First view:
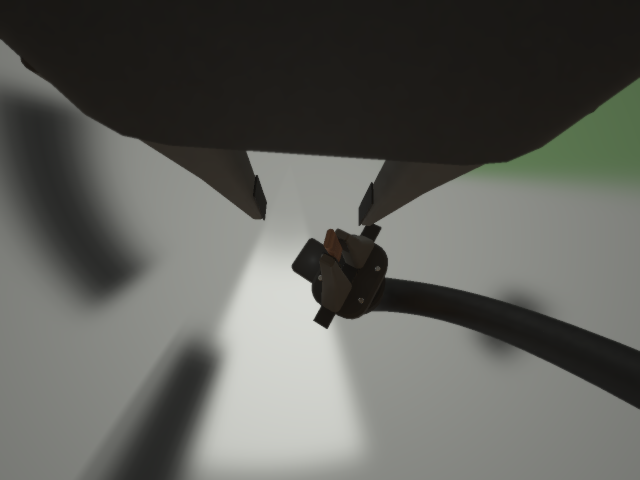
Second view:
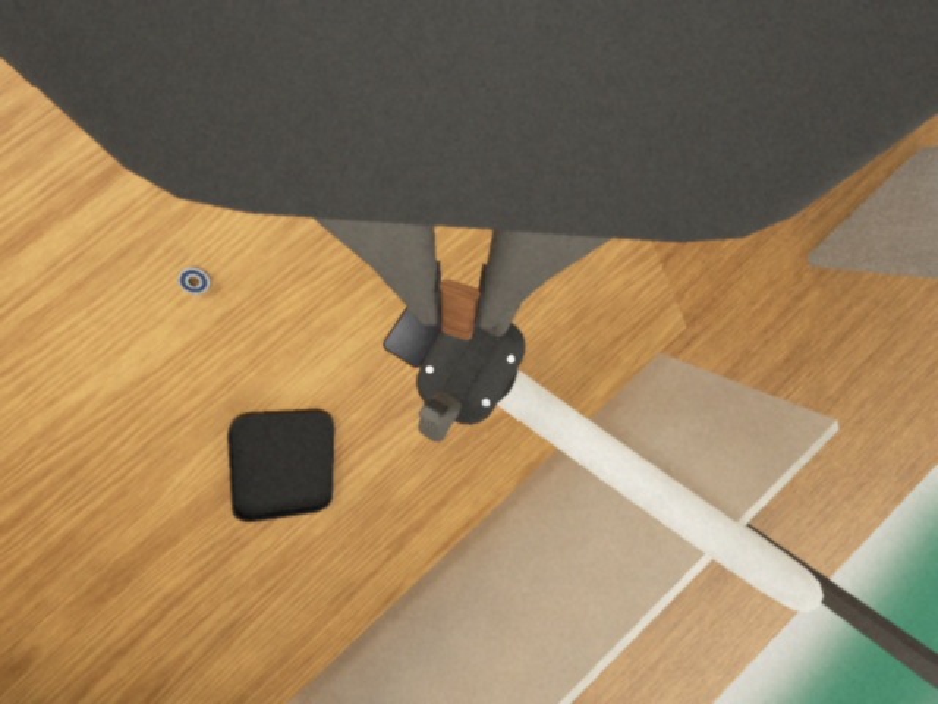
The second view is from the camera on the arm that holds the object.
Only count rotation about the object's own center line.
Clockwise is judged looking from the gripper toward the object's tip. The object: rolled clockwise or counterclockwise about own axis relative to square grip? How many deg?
Clockwise, 15 degrees

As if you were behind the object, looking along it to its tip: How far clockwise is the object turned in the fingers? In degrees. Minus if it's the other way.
15

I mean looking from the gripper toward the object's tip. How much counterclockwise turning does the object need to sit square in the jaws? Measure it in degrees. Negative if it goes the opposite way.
15
